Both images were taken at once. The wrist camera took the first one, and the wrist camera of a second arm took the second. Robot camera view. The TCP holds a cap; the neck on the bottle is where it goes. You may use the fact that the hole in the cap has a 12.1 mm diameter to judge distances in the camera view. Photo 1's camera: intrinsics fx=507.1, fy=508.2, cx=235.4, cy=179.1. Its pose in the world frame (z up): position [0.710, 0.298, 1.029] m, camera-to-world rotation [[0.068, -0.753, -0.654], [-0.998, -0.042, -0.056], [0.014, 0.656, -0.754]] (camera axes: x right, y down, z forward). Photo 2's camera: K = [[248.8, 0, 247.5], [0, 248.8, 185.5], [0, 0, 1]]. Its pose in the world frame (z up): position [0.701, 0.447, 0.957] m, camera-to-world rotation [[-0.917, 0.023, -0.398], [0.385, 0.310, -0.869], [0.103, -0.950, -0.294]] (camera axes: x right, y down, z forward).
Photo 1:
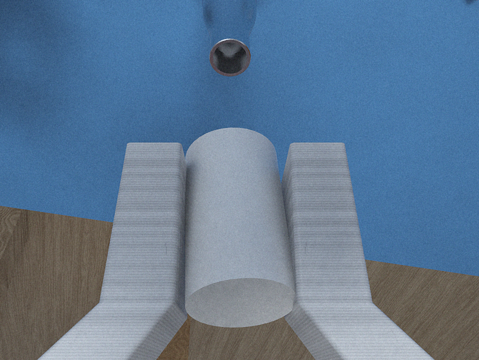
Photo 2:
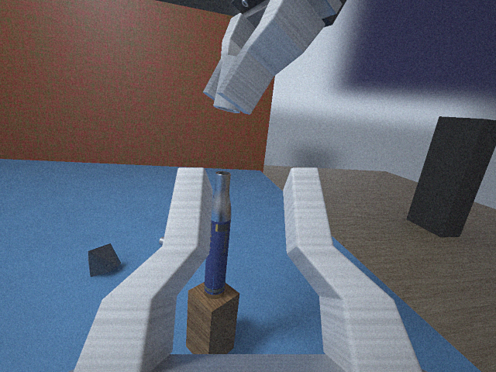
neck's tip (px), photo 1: [230, 58]
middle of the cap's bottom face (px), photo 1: [230, 158]
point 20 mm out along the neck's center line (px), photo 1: [230, 102]
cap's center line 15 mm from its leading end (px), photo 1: [235, 226]
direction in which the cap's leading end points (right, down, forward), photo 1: [-0.06, -0.78, 0.62]
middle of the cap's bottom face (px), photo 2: [226, 109]
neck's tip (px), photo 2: [223, 173]
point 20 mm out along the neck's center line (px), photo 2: [225, 143]
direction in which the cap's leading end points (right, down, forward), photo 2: [-0.24, 0.96, 0.17]
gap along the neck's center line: 40.6 mm
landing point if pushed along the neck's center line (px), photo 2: [221, 173]
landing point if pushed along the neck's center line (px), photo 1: [229, 54]

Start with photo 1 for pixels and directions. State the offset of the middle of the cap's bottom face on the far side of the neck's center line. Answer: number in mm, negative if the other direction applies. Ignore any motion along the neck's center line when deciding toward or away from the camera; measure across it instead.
-1.0

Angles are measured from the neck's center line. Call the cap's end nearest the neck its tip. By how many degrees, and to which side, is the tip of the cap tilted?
3° to the left

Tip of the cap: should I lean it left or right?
Right.

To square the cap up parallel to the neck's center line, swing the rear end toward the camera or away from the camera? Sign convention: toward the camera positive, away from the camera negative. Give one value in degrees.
10

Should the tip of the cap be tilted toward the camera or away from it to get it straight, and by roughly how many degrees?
Away from the camera, 10°
